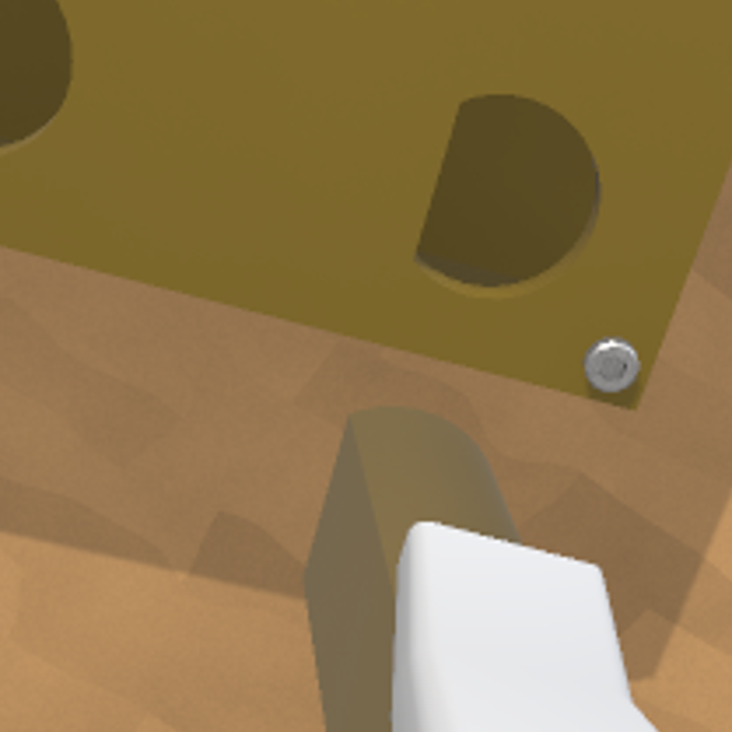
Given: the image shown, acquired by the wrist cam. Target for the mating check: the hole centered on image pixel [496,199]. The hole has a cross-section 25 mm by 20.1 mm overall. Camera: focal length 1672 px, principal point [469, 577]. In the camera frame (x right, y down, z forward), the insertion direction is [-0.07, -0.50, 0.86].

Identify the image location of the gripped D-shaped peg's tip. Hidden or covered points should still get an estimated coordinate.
[386, 508]
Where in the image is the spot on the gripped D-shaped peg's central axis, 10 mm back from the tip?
[398, 552]
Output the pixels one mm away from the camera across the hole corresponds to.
8.1
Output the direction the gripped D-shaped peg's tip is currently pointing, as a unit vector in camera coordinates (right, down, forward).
[-0.16, -0.47, 0.87]
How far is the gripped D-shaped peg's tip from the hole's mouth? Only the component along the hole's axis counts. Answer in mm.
42.8 mm
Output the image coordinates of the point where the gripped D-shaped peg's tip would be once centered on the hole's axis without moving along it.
[531, 332]
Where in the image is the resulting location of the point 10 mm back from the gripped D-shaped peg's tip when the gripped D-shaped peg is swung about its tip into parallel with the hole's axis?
[388, 555]
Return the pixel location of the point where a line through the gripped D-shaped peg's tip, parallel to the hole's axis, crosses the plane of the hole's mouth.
[378, 349]
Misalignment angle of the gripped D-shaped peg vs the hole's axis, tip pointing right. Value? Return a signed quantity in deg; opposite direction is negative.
-6
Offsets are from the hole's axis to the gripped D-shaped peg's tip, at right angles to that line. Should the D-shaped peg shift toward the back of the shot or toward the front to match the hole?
Toward the front
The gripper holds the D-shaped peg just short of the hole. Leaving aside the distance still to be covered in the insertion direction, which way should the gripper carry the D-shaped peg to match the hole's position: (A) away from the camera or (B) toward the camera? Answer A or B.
B
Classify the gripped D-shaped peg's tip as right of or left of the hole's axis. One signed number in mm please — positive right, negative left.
-16.9
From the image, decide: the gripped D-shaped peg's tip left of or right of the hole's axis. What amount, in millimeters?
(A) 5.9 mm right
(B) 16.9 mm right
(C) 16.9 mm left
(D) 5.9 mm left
C
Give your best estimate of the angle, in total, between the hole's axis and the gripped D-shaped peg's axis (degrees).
6°
